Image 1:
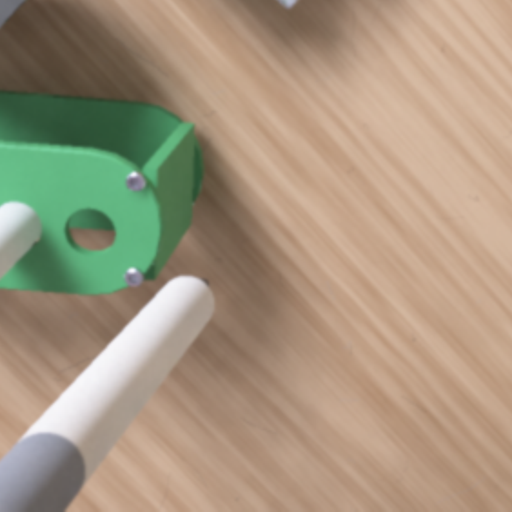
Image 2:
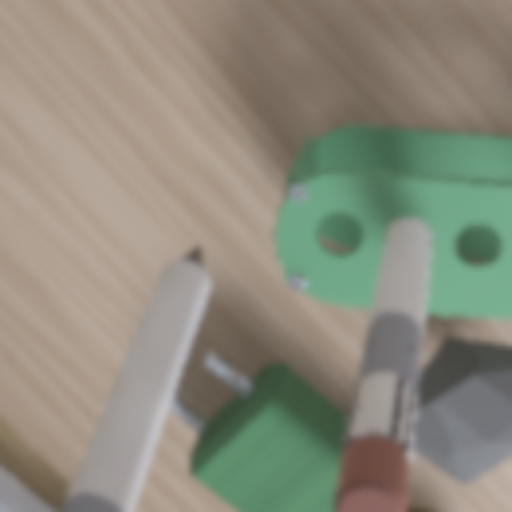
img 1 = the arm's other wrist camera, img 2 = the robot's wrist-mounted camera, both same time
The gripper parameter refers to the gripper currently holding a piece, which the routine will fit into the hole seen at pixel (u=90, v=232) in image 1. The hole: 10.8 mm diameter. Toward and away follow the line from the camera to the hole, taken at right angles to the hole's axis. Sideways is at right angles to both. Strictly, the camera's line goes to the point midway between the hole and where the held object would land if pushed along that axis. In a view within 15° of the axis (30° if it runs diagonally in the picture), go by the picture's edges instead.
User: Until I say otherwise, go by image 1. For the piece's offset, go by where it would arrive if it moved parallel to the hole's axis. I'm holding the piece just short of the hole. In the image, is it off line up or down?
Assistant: down
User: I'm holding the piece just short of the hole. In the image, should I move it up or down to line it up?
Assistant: up
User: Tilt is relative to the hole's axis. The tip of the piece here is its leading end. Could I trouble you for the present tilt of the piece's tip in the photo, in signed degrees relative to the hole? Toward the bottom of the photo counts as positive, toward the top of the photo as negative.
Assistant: +8°
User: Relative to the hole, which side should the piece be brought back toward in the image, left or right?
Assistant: Left
